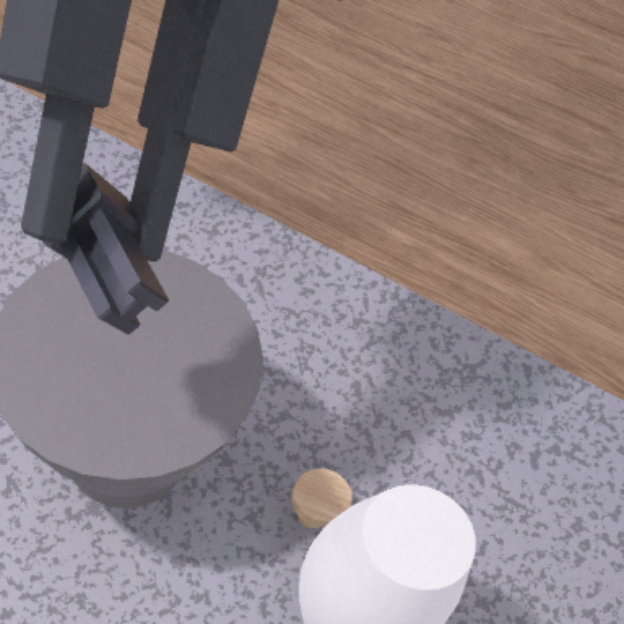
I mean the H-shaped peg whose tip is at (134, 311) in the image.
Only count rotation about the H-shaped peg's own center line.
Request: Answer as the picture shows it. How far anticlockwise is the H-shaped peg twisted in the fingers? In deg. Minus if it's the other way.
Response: -19.8

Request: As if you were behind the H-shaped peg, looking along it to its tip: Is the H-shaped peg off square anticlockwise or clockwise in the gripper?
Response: anticlockwise
